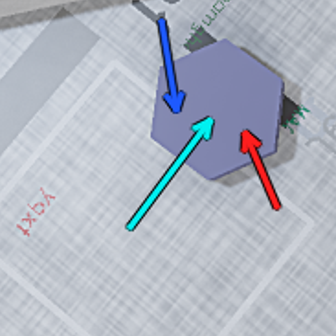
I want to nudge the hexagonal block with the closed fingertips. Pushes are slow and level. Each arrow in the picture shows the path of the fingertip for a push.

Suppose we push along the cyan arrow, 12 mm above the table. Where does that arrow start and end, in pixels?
From (129, 227) to (209, 120)

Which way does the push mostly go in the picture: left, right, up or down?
up

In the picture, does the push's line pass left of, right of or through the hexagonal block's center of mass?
Through it

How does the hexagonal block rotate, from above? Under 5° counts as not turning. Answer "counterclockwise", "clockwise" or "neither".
neither
